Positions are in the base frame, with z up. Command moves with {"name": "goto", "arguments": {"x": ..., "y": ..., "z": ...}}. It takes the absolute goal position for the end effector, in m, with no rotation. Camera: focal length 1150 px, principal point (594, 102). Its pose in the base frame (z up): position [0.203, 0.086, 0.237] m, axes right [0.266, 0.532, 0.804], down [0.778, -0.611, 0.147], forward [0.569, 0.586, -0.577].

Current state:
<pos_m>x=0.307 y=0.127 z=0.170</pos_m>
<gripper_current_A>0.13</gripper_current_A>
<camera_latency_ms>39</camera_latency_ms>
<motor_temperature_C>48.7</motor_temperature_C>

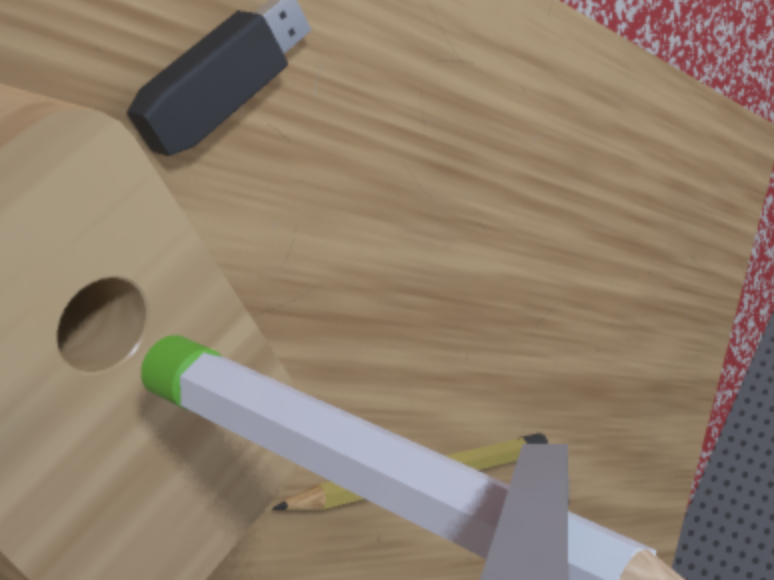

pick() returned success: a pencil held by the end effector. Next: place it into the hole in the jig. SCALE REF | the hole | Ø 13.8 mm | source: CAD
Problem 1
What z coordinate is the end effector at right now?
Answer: 0.170 m
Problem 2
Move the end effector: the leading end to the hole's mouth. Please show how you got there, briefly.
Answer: Now at x=0.307 y=0.127 z=0.170
Move by x=-0.002 y=0.001 z=-0.014
x: 0.307 - 0.002 = 0.305
y: 0.127 + 0.001 = 0.128
z: 0.170 - 0.014 = 0.156
Answer: {"name": "goto", "arguments": {"x": 0.305, "y": 0.128, "z": 0.156}}
